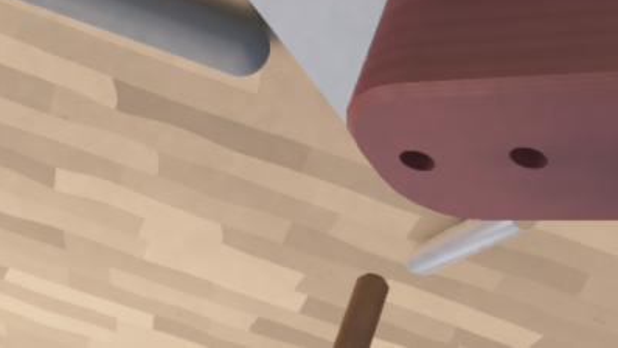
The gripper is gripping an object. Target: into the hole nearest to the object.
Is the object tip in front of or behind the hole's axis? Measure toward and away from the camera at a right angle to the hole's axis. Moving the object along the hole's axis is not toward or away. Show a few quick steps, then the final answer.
Tip at [375, 278], hole at [417, 160]
Gap along the axis ≈ 16.0 mm
Pushed straight in, it lands at [411, 163]
Its miss has a component of 4.2 px away from the viewer
Scale that way ≈ 3.83 px/mm
Offset = 4.2 / 3.83 = 1.1 mm
Final answer: Behind
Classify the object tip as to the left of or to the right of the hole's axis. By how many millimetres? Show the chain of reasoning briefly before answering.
Tip at [375, 278], hole at [417, 160]
Gap along the axis ≈ 16.0 mm
Pushed straight in, it lands at [411, 163]
Its miss has a component of 5.4 px to the left
Scale that way ≈ 7.78 px/mm
Offset = 5.4 / 7.78 = 0.7 mm
Final answer: 0.7 mm left
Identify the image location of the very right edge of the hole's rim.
[435, 166]
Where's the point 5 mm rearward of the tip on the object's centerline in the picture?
[361, 317]
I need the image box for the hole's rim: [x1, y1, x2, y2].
[399, 150, 435, 171]
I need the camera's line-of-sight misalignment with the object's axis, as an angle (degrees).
67
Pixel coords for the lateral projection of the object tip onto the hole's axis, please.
[381, 276]
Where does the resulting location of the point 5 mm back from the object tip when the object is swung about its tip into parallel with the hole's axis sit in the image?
[362, 317]
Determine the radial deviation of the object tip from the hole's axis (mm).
1.3
